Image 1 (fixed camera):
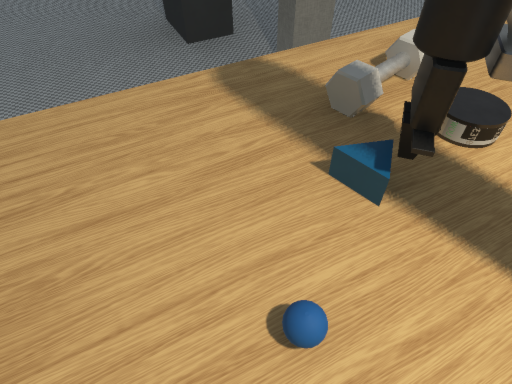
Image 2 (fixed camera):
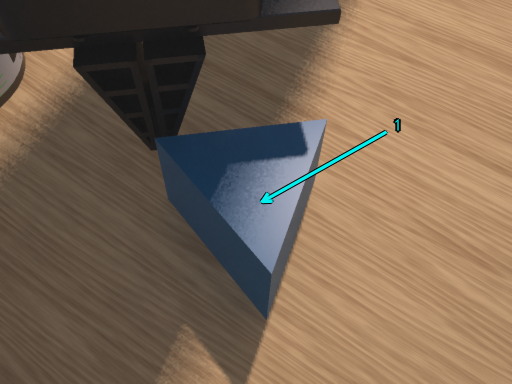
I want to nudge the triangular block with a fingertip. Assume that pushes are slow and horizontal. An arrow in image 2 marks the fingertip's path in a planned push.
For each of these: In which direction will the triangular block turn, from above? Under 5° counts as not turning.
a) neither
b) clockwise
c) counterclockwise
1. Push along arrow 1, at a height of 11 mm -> c
